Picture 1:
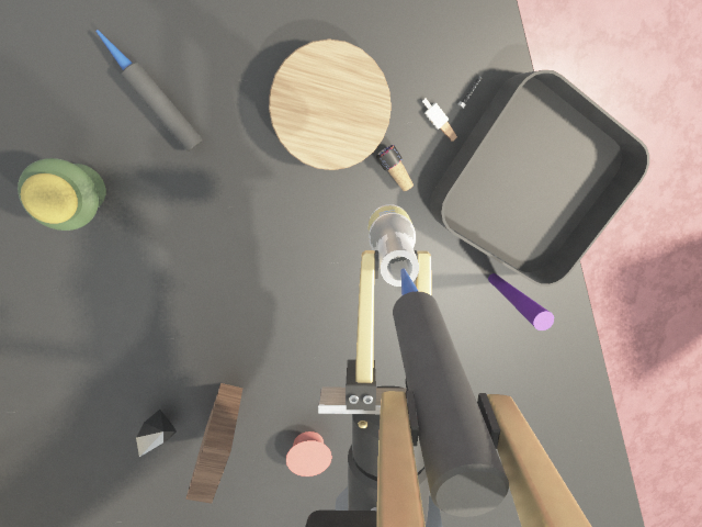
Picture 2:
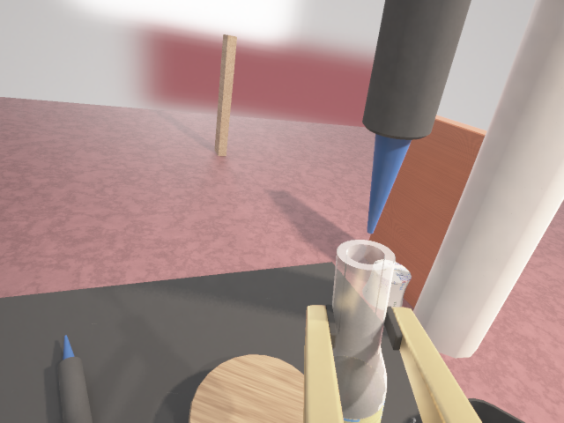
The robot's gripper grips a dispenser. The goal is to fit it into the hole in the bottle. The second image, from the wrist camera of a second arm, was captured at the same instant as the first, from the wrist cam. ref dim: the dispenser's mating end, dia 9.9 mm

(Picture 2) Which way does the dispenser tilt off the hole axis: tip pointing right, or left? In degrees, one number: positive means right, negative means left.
-5

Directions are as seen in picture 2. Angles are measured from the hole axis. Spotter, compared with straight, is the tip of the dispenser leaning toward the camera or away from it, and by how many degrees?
Away from the camera, 6°

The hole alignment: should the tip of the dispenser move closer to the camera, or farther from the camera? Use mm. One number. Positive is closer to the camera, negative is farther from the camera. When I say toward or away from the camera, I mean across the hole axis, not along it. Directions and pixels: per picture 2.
1.9

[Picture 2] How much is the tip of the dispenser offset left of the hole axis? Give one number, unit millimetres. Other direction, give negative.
-0.4

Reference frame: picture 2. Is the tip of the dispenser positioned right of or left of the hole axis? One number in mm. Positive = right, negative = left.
0.4

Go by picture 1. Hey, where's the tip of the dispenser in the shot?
(403,270)

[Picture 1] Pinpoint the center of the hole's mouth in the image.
(399,268)

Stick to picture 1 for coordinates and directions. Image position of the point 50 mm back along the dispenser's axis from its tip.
(422,335)

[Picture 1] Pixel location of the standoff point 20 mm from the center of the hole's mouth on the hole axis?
(403,284)

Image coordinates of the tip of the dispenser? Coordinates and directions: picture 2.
(369,231)

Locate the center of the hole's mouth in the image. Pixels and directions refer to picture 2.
(365,253)

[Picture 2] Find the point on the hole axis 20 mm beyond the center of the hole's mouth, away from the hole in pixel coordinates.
(373,196)

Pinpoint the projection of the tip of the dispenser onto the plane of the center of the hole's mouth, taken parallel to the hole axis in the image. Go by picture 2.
(367,251)

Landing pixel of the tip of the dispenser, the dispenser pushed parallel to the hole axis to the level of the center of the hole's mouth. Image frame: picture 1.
(401,265)

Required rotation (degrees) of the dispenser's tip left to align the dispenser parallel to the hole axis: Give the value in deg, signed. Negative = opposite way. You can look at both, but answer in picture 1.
-1
